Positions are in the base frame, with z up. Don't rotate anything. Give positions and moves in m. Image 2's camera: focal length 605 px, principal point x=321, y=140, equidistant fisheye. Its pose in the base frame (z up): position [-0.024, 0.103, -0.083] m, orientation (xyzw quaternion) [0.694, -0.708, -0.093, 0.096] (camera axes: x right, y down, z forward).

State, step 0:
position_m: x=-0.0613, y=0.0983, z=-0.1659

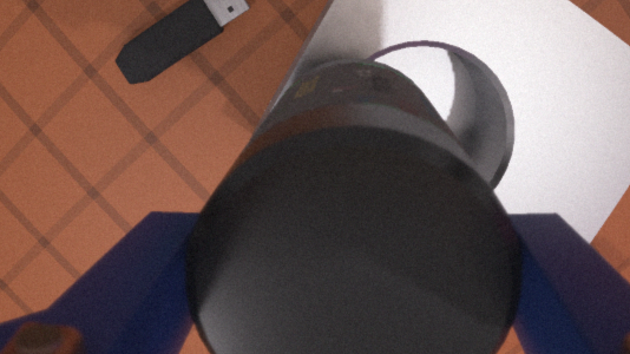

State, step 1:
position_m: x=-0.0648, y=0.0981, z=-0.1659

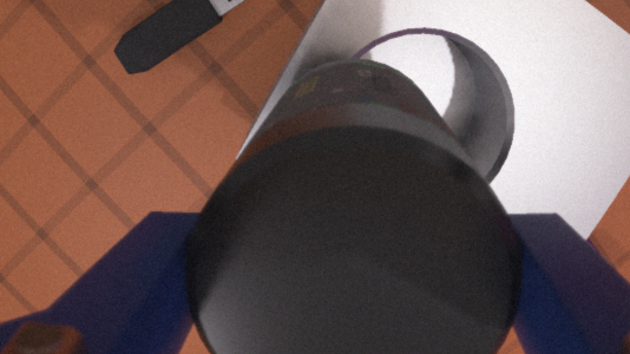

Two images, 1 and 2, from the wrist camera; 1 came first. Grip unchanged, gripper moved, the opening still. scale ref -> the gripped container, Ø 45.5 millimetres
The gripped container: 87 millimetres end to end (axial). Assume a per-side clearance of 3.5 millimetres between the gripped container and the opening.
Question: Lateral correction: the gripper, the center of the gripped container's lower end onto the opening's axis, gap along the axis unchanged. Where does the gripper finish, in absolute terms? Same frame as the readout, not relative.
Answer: x=-0.0635, y=0.0781, z=-0.1659
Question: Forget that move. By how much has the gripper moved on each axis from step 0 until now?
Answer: x=-0.0035, y=-0.0002, z=0.0000
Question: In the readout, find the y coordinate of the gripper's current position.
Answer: 0.0981
